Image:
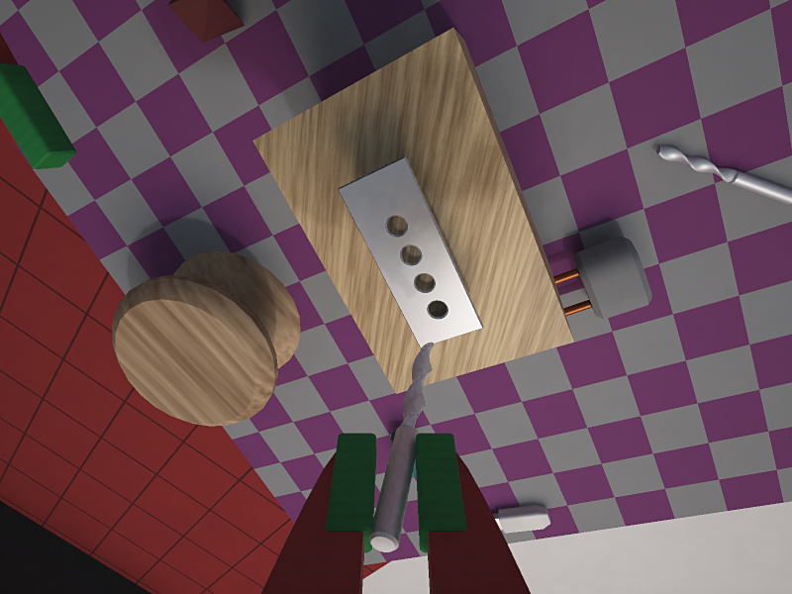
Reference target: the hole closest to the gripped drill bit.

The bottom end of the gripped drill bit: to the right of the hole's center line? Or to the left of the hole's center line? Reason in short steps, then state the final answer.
Leading end at (426, 347), hole at (437, 309)
Gap along the axis ≈ 20.7 mm
Pushed straight in, it lands at (433, 316)
Its miss has a component of 2.6 px to the left
Scale that way ≈ 2.91 px/mm
Offset = 2.6 / 2.91 = 0.9 mm
Final answer: left
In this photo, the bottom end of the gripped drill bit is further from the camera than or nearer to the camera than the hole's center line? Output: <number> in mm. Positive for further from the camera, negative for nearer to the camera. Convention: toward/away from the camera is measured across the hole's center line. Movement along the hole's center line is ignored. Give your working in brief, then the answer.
Leading end at (426, 347), hole at (437, 309)
Gap along the axis ≈ 20.7 mm
Pushed straight in, it lands at (433, 316)
Its miss has a component of 6.9 px further from the camera
Scale that way ≈ 2.54 px/mm
Offset = 6.9 / 2.54 = 2.7 mm
Final answer: 2.7
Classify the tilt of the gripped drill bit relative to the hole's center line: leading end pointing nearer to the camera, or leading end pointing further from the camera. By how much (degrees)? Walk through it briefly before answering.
If it were straight, the gripped drill bit would be seen about 33° from end-on
It's seen about 36° from end-on
Its back end leans 36 - 33 = 3° further from the camera, so its leading end points nearer to the camera
Final answer: 3° nearer
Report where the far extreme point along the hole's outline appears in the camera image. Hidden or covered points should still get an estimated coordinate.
(435, 317)
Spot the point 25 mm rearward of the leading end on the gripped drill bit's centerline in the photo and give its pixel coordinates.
(414, 403)
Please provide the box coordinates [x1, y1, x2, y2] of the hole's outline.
[428, 301, 446, 318]
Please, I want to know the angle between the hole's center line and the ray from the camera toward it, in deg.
28
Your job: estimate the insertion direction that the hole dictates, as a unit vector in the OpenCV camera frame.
[0.17, -0.44, 0.88]
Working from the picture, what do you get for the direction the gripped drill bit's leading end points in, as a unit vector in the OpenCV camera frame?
[0.19, -0.48, 0.85]
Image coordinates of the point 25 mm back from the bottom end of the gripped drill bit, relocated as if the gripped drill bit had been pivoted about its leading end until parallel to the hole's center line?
(416, 399)
